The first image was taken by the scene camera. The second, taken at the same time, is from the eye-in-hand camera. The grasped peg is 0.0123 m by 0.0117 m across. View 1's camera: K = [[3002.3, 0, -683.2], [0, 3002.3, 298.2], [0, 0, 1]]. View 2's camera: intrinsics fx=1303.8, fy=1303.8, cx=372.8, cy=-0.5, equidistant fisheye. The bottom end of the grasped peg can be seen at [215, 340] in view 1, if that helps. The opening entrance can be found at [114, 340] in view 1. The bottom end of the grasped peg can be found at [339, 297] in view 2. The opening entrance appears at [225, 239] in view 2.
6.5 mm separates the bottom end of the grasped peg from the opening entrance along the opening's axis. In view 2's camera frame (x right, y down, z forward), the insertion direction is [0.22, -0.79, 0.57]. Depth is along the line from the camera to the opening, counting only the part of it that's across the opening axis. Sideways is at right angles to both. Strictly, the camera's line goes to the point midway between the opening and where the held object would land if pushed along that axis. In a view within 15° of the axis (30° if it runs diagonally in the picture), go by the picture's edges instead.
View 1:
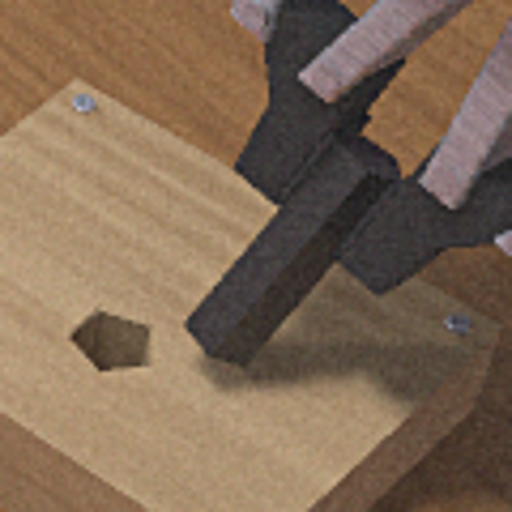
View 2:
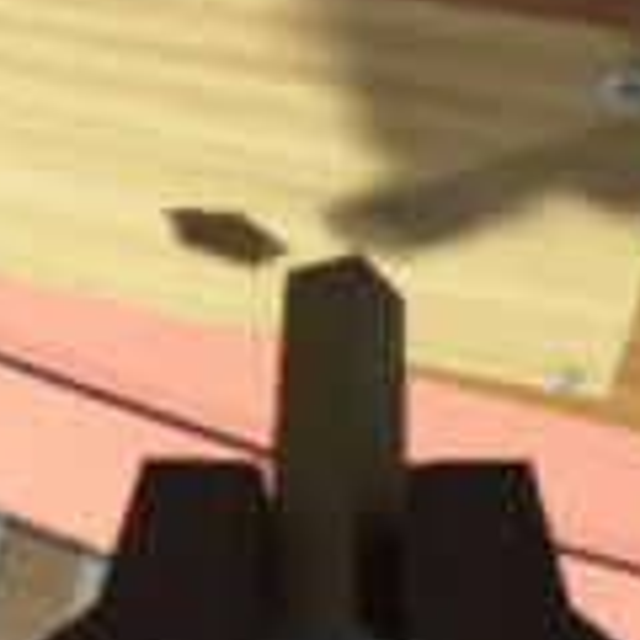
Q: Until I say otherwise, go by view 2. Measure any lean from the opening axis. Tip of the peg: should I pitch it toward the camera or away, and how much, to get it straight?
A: Toward, 26°

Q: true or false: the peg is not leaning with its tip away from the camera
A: false

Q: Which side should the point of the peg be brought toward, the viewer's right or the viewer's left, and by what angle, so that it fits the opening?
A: The viewer's right, 7°

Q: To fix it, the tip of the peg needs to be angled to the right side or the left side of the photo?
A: It needs to be angled to the right side.

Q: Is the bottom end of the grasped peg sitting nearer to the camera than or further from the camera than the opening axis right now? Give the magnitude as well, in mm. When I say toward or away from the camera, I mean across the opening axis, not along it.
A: nearer, 9.1 mm

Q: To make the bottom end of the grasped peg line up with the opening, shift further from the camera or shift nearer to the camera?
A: further
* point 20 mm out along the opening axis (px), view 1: [135, 257]
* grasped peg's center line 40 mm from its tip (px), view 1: [364, 165]
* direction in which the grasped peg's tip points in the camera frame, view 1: [-0.42, 0.70, 0.57]
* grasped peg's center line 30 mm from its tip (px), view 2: [332, 541]
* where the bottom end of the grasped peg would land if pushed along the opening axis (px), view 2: [354, 240]
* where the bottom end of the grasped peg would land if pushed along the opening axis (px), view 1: [207, 367]

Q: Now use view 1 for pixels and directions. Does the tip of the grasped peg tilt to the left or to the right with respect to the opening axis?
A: left

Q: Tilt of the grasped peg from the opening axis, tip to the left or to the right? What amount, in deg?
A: left, 22°
